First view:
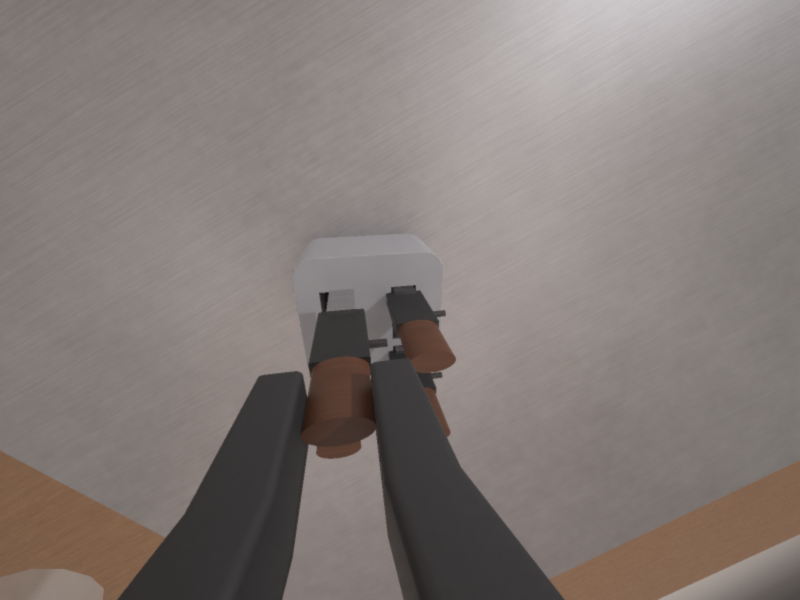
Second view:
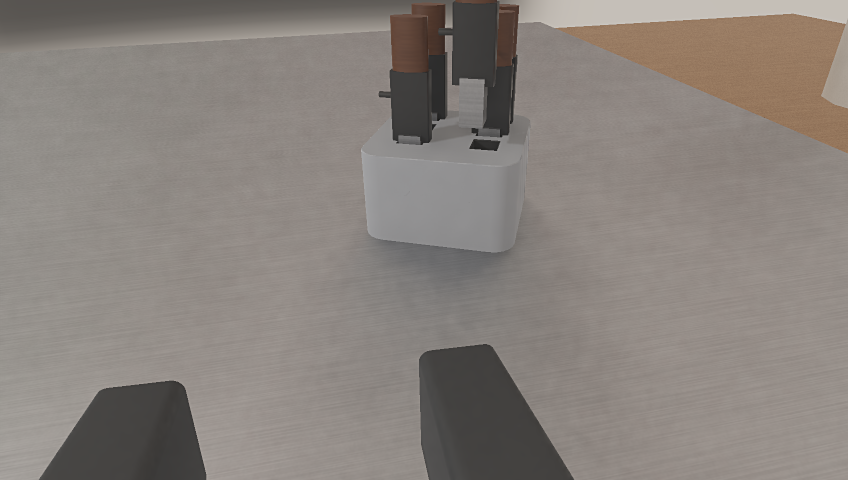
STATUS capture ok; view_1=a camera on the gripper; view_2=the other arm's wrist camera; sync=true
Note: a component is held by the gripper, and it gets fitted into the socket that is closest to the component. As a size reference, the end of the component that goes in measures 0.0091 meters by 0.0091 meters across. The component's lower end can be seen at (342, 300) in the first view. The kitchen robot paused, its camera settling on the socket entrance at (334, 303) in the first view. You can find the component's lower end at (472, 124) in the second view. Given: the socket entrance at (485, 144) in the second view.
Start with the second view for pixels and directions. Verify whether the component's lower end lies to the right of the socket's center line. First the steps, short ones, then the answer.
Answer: Tip at (472, 124), socket at (485, 144)
Gap along the axis ≈ 10.3 mm
Pushed straight in, it lands at (471, 149)
Its miss has a component of 13.1 px left
Scale that way ≈ 2.53 px/mm
Offset = 13.1 / 2.53 = 5.2 mm
=> No
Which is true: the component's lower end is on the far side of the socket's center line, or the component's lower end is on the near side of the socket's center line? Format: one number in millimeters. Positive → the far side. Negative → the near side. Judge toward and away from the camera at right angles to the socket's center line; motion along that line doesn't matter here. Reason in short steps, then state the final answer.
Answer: The second view: tip at (472, 124), socket at (485, 144)
The first view: tip at (342, 300), socket at (334, 303)
Let g be the gap along the axis, d the offset away from the second view's camera, and s the offset to the right in the second view
s ≈ -5.2 mm
In the second view it looks 7.7 mm out along the axis: 0.93 g + 0.36 d = 7.7
In the first view it looks -1.7 mm out along the axis: 0.42 g + 0.86 d + 0.3 s = -1.7
Solving: g = 10.3 mm, d = -5.2 mm
=> -5.2
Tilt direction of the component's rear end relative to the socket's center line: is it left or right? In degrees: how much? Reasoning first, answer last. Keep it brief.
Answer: Tip at (472, 124)
30 mm back along its center line: (475, 42)
If it were straight, that would be at (475, 42)
The difference has a component of 0.0 px left
At about 2.83 px/mm, that's 0.0 / 2.83 = 0.0 mm
Its rear end leans asin(0.0 / 30) = 0° that way
=> 0°
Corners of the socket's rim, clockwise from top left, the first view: (319, 293), (345, 291), (347, 313), (323, 315)
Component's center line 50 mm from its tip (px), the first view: (340, 386)
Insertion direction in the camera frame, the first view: [-0.17, -0.40, 0.90]
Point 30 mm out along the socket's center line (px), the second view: (488, 68)
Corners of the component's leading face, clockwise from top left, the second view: (463, 119), (485, 121), (482, 128), (459, 127)
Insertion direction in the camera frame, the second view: [0.02, 0.86, 0.51]
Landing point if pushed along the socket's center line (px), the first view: (342, 290)
